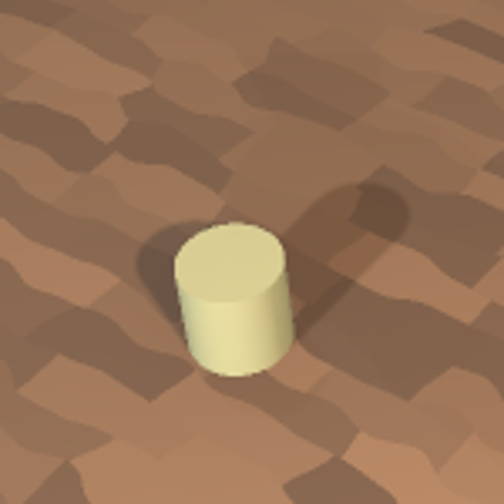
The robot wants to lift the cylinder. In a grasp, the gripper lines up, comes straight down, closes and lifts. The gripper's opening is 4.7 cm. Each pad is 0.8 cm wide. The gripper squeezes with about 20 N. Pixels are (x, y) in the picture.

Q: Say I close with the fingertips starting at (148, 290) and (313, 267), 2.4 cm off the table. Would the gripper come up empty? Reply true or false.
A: false
